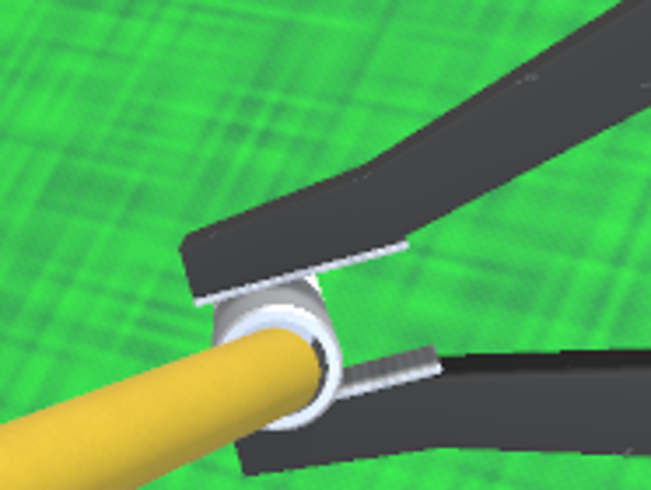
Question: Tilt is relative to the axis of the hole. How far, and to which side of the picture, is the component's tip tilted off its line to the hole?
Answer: 19.7° to the right
